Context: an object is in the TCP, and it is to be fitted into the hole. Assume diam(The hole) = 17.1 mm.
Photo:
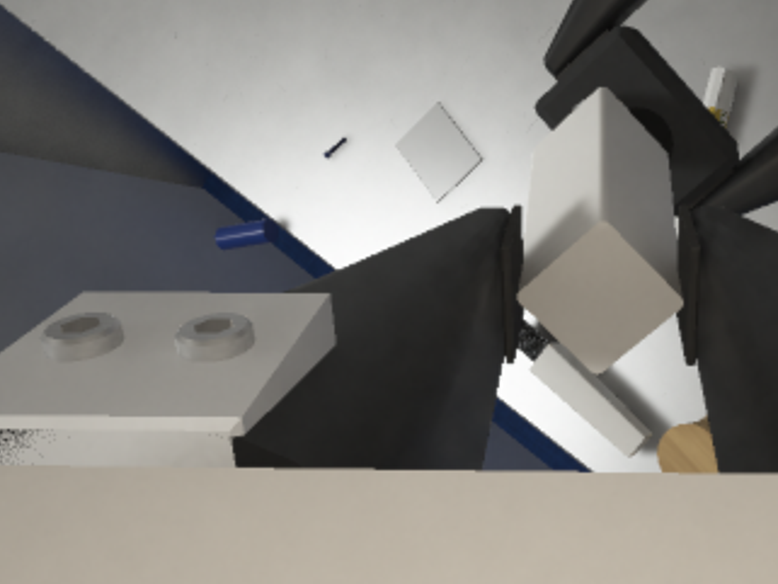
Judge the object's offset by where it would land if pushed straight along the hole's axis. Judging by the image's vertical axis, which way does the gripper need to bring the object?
Down
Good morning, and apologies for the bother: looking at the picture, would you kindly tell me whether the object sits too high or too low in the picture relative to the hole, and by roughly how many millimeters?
Too high, by 4 mm
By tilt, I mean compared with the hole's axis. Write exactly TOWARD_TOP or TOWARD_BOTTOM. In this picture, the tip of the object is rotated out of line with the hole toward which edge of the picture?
TOWARD_TOP
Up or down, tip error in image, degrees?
Up 8°
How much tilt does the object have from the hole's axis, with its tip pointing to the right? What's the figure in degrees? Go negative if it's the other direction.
-8
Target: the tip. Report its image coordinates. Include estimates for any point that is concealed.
[600, 128]
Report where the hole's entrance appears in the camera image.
[636, 144]
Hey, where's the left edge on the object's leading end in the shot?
[568, 128]
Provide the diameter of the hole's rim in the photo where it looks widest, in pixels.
74
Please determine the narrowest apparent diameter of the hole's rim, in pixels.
73
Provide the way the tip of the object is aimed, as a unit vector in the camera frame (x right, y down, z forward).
[0.04, -0.36, 0.93]
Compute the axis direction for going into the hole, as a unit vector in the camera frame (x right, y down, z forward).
[0.18, -0.22, 0.96]
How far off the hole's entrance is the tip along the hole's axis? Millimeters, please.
Can't tell exactly when looking along the axis: about 0 to 20 mm. A side view would settle it.
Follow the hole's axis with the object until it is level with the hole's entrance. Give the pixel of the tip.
[601, 127]
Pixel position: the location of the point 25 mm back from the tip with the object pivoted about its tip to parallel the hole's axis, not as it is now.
[583, 138]
